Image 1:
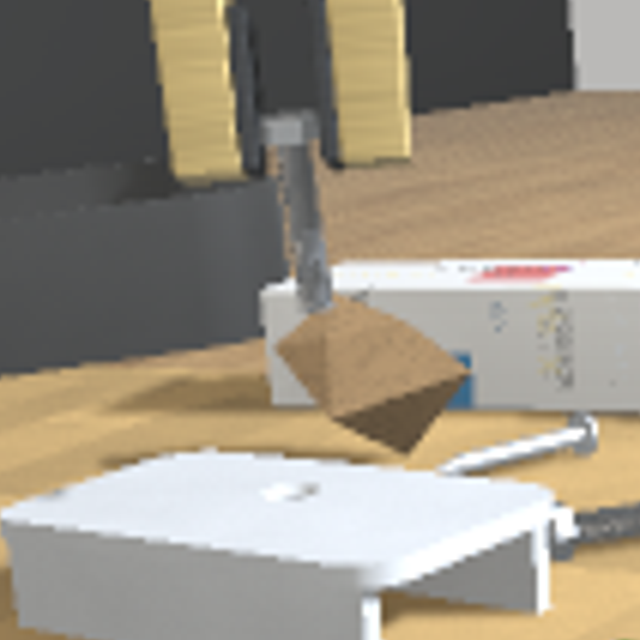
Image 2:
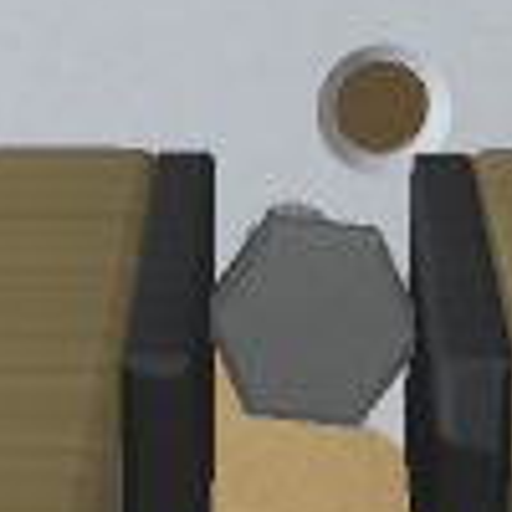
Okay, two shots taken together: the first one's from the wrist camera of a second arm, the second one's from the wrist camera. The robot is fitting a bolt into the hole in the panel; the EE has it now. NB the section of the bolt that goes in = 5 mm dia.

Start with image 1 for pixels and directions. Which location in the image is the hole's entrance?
[292, 491]

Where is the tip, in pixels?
[317, 308]

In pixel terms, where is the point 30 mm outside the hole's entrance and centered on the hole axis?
[269, 273]

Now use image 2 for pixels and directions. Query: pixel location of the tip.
[290, 250]

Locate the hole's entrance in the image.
[383, 110]

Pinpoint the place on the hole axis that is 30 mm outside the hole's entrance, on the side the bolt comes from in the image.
[408, 202]

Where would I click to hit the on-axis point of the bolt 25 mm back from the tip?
[312, 320]

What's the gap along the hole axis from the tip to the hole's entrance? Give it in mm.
24.3 mm

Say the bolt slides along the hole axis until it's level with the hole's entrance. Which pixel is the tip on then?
[290, 168]

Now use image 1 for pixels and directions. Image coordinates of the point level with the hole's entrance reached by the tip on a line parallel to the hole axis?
[334, 482]

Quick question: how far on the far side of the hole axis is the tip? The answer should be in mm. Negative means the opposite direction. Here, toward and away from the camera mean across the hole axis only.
3.0

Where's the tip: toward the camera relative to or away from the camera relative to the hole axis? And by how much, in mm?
away, 3.0 mm

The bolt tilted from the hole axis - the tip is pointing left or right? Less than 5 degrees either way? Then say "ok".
ok

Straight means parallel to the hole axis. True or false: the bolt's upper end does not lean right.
true

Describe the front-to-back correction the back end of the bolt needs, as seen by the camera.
Leaning away from the camera

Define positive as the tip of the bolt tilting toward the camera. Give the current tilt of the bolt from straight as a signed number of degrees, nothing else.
-5.0

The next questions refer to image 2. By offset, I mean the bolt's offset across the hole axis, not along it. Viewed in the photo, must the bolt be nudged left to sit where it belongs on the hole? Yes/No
No

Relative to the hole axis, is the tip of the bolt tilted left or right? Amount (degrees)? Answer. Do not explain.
left, 2.0 degrees

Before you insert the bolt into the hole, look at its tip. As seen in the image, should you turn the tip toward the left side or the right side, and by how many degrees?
The right side, 2.0 degrees
